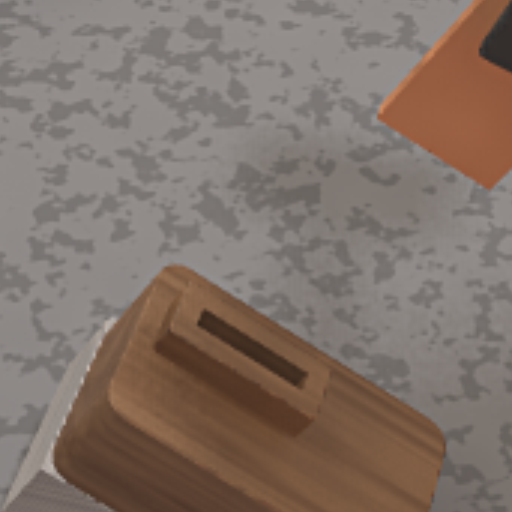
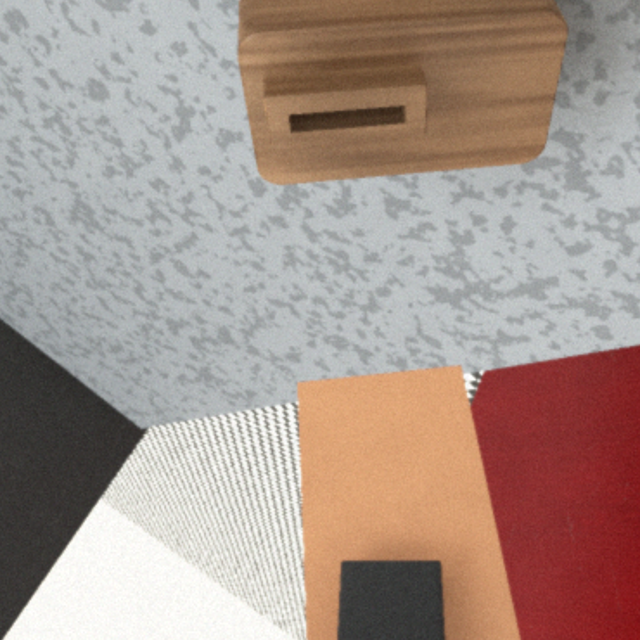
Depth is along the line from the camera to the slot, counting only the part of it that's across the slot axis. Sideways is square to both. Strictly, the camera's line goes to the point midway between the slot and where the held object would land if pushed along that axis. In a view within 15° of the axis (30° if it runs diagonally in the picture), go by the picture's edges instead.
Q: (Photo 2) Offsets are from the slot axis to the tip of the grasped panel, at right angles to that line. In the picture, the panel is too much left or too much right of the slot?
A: Too much left

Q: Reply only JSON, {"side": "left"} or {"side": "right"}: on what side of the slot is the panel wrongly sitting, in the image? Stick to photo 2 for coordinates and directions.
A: {"side": "left"}

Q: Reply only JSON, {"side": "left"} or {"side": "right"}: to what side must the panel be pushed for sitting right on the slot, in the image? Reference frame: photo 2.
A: {"side": "right"}

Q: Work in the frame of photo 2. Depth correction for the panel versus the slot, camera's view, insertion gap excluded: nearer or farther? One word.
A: farther

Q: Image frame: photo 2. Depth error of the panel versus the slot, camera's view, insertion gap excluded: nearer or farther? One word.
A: nearer

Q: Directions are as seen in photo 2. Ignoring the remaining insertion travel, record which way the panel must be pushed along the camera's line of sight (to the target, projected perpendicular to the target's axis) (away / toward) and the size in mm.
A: Away, 3.6 mm
